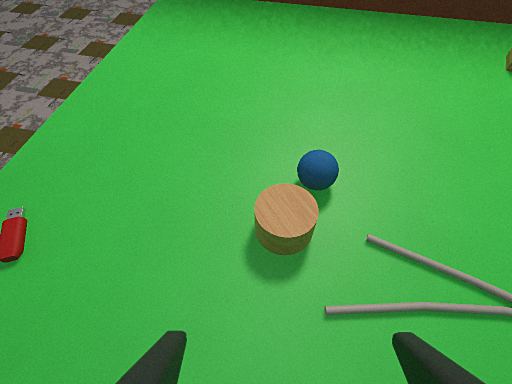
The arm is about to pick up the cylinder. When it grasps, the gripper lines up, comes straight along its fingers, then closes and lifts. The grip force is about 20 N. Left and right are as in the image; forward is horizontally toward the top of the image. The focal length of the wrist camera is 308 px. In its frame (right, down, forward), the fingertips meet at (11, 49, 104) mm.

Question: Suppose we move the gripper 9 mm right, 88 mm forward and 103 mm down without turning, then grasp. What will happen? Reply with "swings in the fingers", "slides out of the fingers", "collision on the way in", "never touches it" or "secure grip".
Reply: slides out of the fingers
